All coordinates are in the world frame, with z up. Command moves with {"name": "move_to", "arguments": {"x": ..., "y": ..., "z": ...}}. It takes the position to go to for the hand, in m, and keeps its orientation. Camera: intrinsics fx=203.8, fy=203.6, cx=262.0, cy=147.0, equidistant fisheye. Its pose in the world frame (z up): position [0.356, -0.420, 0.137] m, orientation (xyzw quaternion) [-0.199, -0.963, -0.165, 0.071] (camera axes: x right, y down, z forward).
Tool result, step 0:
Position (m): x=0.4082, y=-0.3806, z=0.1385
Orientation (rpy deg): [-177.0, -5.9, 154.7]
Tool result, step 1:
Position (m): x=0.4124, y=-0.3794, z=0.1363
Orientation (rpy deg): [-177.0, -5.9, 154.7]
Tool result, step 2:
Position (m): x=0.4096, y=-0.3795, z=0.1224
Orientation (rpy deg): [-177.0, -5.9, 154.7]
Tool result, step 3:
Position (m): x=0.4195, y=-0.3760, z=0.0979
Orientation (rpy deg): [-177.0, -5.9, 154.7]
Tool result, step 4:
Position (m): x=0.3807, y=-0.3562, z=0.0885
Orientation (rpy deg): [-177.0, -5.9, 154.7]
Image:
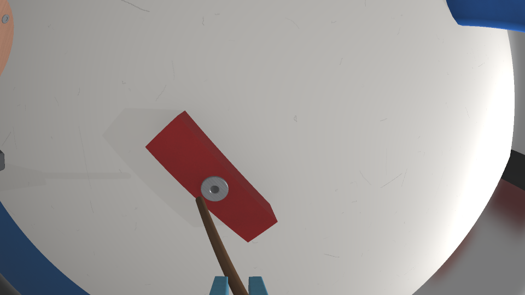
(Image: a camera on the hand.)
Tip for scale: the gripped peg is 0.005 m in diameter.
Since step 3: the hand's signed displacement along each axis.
x=-0.0388, y=0.0198, z=-0.0094
